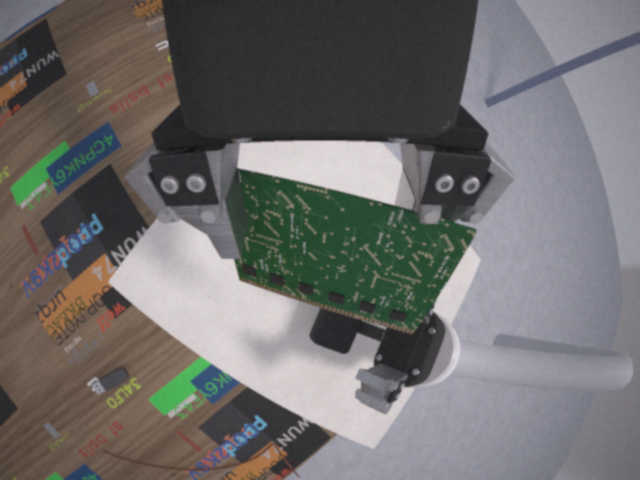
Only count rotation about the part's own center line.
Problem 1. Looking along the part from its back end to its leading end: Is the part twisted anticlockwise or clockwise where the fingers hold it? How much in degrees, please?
Clockwise, 18°
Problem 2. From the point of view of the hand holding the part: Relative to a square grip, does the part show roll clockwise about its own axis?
Yes
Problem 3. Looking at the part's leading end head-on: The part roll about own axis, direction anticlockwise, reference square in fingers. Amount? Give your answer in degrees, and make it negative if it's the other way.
18
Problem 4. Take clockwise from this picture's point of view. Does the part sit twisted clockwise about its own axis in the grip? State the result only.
Yes
